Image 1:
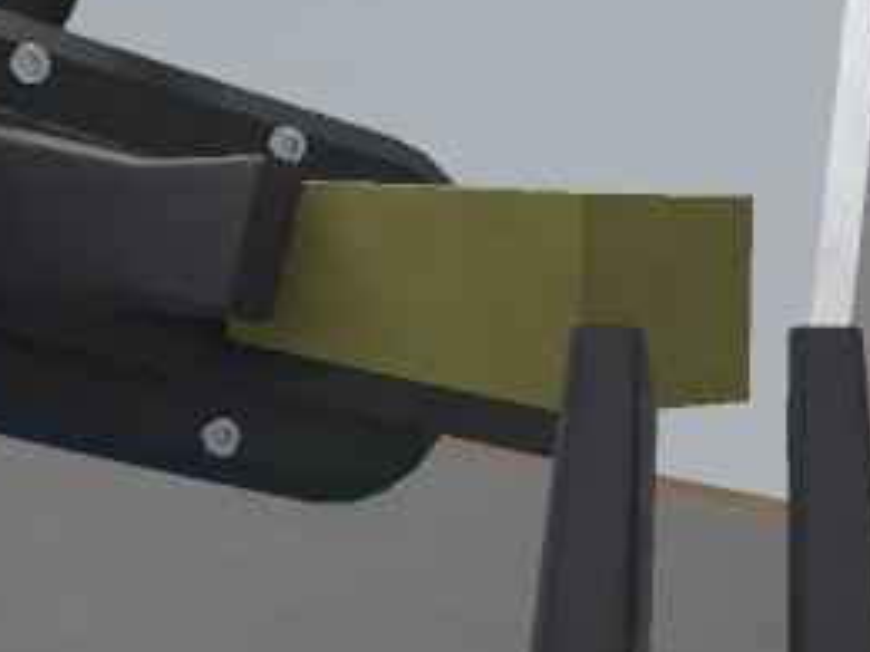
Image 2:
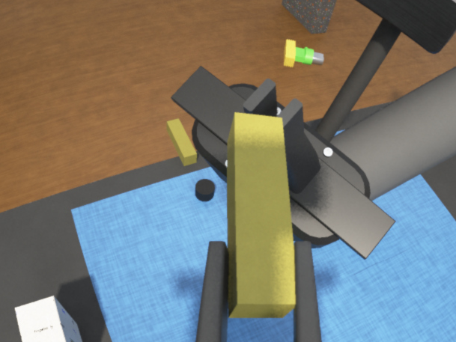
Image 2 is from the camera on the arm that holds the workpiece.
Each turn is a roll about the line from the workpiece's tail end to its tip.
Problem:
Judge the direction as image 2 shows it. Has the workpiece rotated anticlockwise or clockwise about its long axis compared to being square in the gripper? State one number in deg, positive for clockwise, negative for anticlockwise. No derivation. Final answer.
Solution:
14
